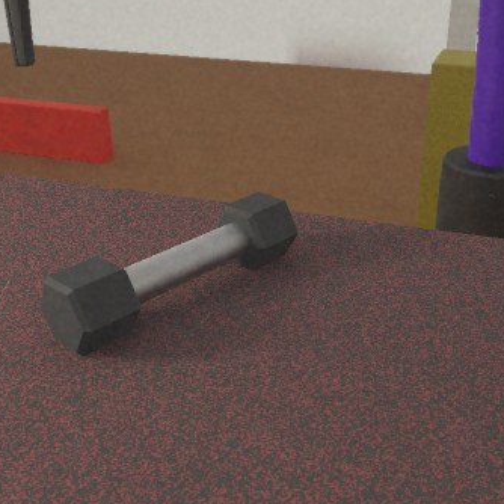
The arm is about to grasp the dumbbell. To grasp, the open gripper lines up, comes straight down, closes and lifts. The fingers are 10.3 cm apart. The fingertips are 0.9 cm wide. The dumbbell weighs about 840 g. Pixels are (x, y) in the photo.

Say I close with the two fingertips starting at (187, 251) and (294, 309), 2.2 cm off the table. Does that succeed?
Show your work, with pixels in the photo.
Way in: a finger hits the dumbbell at (192, 240).
Answer: No.
